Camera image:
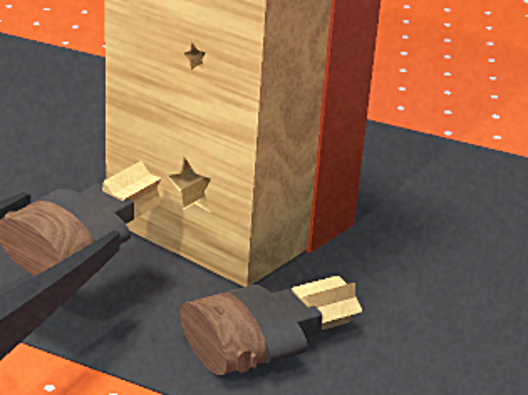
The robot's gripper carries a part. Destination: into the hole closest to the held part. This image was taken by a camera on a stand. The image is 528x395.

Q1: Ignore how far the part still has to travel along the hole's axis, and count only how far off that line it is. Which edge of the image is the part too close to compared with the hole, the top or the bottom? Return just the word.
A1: top
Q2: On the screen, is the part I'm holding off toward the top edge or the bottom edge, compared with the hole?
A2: top
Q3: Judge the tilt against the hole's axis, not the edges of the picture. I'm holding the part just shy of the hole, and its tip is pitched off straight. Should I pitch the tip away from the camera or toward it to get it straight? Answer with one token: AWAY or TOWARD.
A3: AWAY
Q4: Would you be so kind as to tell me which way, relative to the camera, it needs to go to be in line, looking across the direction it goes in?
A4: Toward the camera
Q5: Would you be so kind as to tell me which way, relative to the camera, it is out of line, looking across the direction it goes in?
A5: Away from the camera
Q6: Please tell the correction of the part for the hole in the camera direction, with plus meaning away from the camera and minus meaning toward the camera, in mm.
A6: -2.4 mm
